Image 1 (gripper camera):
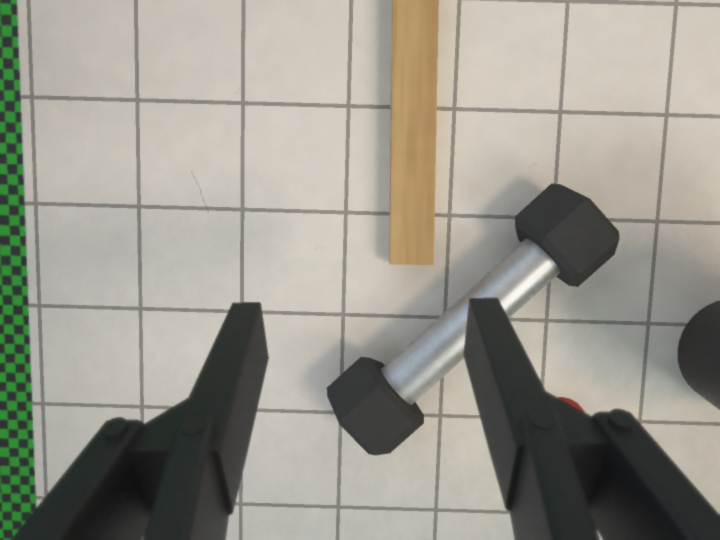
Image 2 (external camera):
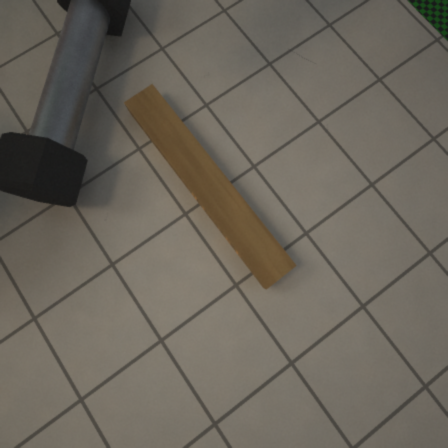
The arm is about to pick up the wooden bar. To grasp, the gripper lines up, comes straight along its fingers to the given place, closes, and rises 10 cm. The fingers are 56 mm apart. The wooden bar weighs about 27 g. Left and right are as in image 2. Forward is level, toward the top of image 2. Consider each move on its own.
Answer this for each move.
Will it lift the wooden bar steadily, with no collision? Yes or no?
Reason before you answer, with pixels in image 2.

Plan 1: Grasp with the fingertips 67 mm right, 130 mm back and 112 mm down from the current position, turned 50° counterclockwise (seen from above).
Open fingertips: (273, 312) and (272, 207)
Their height above the table: 30 mm
Way in: clear.
Between the pads: nothing. They close 14 mm short of it.
Answer: No

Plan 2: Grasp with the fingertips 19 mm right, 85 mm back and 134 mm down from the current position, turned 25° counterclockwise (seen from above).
Open fingertips: (169, 227) and (210, 152)
Their height above the table: 8 mm
Way in: a finger hits the wooden bar at (194, 137).
Answer: No

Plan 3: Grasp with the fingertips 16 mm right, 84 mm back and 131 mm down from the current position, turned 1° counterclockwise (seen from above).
Open fingertips: (149, 215) and (218, 160)
Their height above the table: 11 mm
Way in: clear.
The fingers overlap it by 7 mm from their tips.
Width at the pads: 23 mm
Once gripped, the pads press on it about 5° from head-on.
Weight: about 27 g
Center of mass: (206, 183)
The pads can hold that.
Answer: Yes

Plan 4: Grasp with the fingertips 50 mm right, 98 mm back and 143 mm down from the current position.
Open fingertips: (204, 238) and (270, 186)
Their height above the table: -2 mm
Way in: a finger hits the table at (260, 172).
Answer: No

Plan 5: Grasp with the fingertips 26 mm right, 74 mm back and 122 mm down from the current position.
Open fingertips: (162, 194) and (235, 139)
Their height above the table: 20 mm
Way in: clear.
Between the pads: nothing. They close 3 mm short of it.
Answer: No

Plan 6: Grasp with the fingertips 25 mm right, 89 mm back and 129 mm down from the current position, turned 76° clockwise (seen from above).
Open fingertips: (163, 167) and (233, 220)
Their height above the table: 13 mm
Way in: a finger hits the wooden bar at (245, 207).
Answer: No
